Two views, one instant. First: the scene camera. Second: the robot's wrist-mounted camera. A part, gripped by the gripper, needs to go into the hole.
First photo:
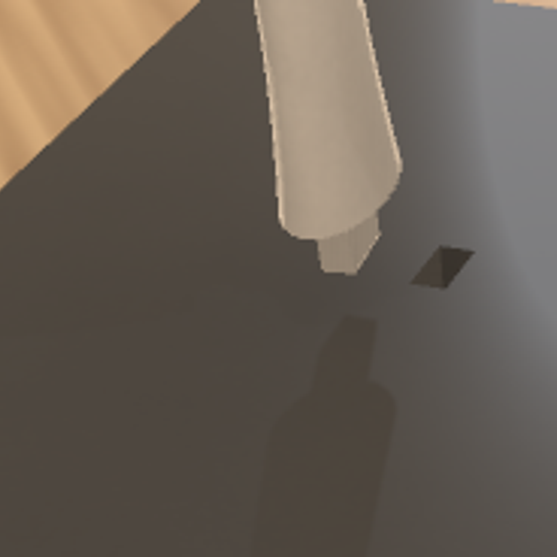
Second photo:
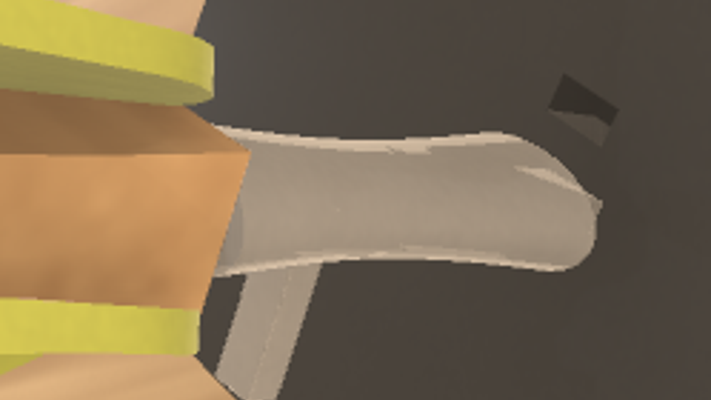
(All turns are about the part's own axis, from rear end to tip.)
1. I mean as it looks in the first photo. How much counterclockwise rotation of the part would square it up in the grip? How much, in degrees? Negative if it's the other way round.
26

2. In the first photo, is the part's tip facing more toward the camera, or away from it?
Away

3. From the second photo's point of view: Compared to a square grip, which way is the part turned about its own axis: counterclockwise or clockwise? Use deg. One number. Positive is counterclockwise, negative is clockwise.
-26
